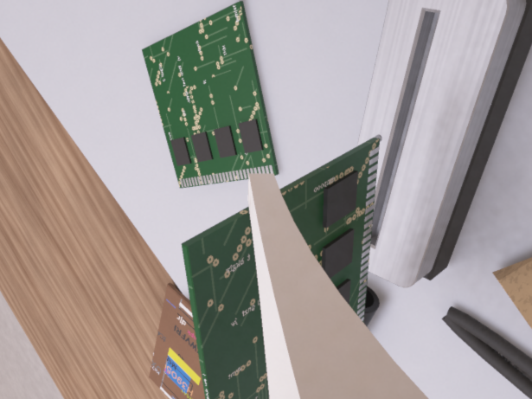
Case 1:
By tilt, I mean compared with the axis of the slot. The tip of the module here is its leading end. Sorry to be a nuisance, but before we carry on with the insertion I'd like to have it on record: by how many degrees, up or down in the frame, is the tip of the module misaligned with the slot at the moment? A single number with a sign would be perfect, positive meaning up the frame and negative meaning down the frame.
+4°

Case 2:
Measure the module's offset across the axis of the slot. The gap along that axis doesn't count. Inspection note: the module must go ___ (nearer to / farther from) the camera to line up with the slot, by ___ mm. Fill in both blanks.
Nearer to, 10 mm

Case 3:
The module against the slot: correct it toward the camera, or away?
toward the camera

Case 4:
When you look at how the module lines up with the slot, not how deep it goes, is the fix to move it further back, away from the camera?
No

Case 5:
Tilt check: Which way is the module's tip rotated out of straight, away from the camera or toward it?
The tip is rotated 4° toward the camera.

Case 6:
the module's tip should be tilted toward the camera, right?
no

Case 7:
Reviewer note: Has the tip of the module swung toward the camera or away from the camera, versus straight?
The tip has swung 4° toward the camera.

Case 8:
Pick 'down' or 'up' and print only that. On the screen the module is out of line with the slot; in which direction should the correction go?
up

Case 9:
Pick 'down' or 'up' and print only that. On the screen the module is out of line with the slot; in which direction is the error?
down

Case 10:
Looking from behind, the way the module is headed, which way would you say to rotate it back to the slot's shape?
Clockwise.

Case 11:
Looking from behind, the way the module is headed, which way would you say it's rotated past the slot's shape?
Counterclockwise.

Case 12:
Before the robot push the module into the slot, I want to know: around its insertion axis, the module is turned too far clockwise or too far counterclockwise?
Too far counterclockwise
